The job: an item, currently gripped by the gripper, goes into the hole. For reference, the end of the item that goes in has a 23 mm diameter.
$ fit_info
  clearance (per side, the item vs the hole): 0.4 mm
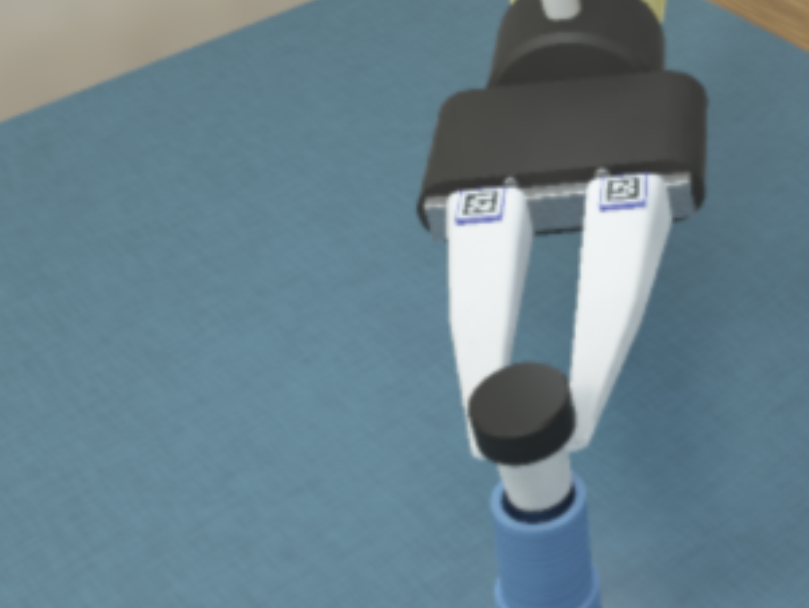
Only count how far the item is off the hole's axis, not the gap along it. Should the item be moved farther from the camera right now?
No

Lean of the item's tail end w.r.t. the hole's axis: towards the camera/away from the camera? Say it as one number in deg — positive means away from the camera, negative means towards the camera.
-2
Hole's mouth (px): (538, 496)
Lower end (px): (539, 485)
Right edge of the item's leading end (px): (571, 478)
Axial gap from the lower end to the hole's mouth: 1.2 mm
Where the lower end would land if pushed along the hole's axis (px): (539, 488)
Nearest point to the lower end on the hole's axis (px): (538, 493)
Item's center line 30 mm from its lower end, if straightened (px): (532, 413)
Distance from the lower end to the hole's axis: 3.6 mm
